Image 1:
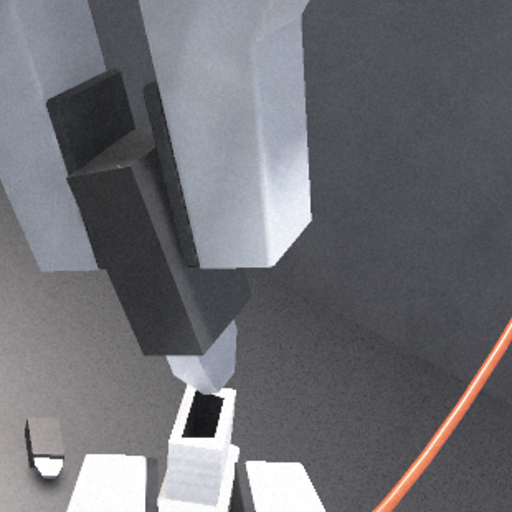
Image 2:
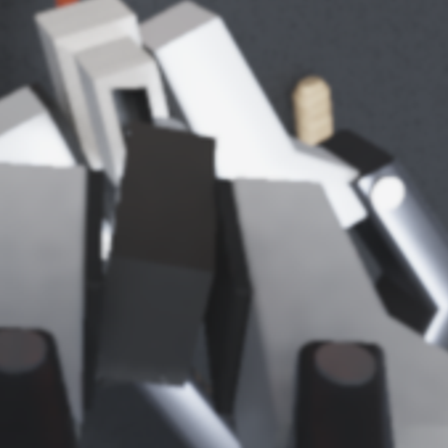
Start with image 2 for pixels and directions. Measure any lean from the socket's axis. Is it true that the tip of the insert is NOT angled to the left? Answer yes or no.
yes

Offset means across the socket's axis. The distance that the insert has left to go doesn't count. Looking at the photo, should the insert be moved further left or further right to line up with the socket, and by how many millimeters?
Further left, 1.8 mm

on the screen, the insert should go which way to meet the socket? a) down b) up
a

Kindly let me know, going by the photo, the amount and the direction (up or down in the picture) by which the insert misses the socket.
Up, 0.8 mm

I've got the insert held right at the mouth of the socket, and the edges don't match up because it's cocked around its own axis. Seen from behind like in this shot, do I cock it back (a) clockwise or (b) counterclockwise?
b

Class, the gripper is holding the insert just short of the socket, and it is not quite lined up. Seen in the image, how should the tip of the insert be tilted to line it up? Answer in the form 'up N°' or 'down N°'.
down 7°

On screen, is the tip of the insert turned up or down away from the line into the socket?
up
